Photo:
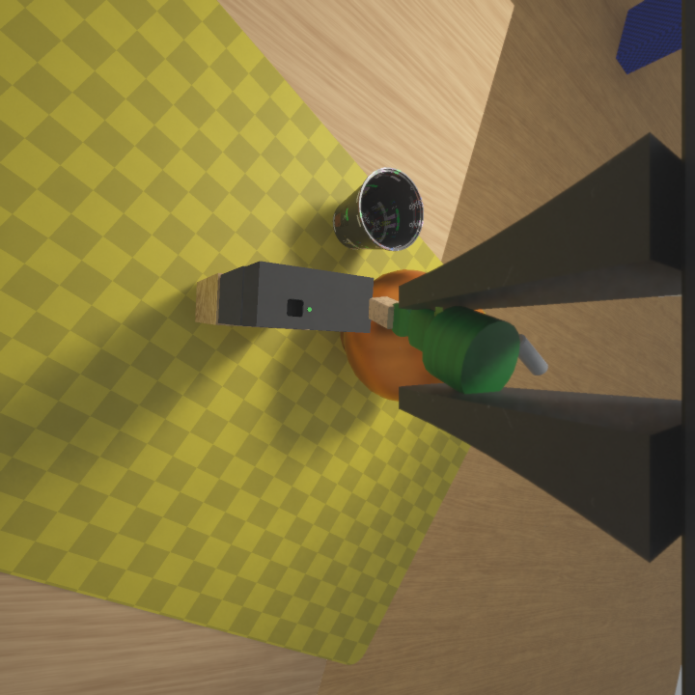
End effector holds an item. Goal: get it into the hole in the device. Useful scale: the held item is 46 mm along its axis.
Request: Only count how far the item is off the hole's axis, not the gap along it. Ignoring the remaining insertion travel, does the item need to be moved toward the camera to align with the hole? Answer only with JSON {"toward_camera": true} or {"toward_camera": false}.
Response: {"toward_camera": true}
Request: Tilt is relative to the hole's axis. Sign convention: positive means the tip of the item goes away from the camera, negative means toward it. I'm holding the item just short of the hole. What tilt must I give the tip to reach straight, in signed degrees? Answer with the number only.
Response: -3
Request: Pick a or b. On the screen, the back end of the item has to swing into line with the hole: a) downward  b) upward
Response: b
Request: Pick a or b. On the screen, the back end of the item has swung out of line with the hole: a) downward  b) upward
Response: a
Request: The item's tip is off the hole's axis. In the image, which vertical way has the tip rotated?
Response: Up
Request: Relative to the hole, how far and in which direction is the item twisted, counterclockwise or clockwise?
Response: It's twisted 11° counterclockwise.
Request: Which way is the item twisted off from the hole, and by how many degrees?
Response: Counterclockwise, 11°
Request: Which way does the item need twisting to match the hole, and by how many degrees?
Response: Clockwise, 11°
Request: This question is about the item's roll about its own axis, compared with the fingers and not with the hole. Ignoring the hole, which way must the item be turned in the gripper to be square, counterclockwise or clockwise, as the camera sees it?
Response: It must be turned clockwise in the gripper.
